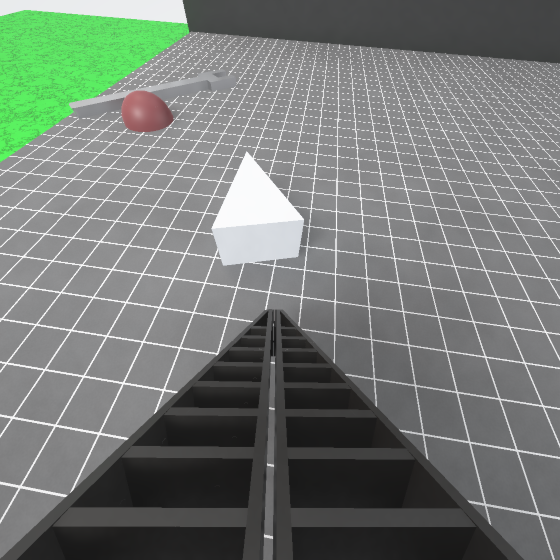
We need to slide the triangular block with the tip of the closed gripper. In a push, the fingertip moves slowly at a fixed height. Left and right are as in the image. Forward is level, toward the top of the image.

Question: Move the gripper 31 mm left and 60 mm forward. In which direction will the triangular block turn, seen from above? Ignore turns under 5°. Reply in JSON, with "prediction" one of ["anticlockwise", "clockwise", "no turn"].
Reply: {"prediction": "clockwise"}
